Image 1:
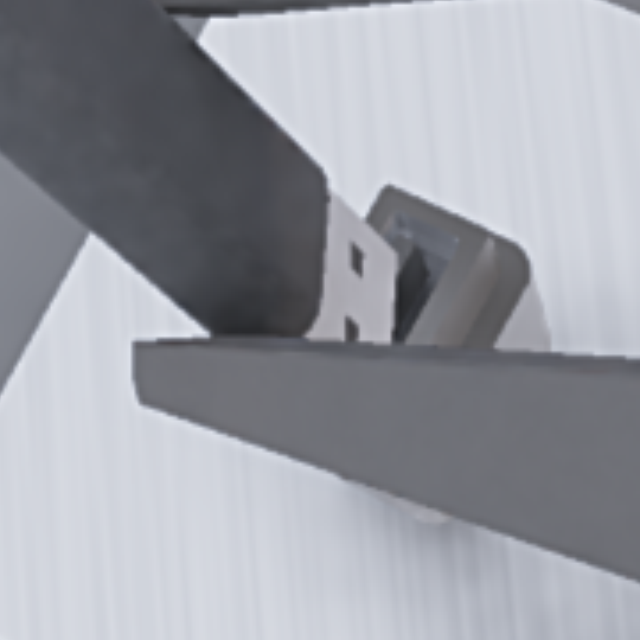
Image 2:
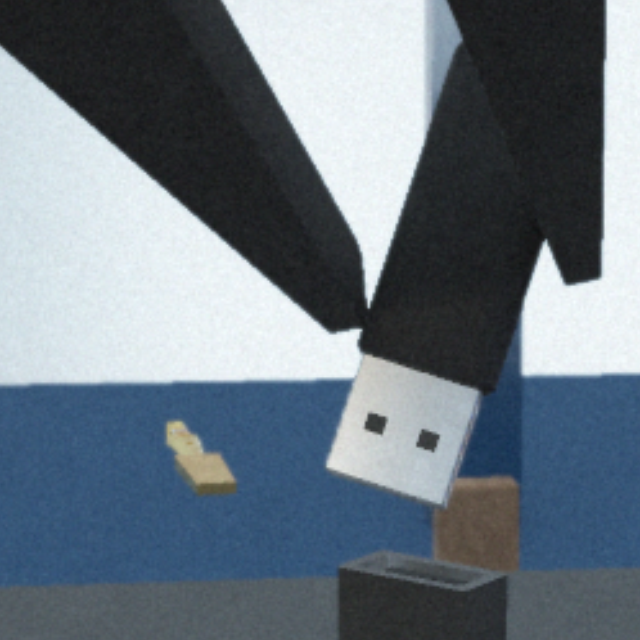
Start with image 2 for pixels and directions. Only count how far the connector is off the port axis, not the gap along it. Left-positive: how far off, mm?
3.6 mm
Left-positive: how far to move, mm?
-3.6 mm
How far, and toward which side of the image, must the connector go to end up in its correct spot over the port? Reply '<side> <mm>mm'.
right 3.6mm
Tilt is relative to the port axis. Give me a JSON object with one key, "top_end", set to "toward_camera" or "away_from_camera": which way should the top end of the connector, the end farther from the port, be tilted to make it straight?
{"top_end": "toward_camera"}
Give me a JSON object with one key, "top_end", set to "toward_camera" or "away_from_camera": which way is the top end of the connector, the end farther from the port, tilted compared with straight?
{"top_end": "away_from_camera"}
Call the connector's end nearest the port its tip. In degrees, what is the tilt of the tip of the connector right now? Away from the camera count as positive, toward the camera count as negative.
-17.9°
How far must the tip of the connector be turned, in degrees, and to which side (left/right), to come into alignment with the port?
18.4 degrees, right
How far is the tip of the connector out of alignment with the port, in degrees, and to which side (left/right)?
18.4 degrees, left
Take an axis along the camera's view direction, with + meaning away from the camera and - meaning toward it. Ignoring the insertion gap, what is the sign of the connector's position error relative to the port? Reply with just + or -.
+
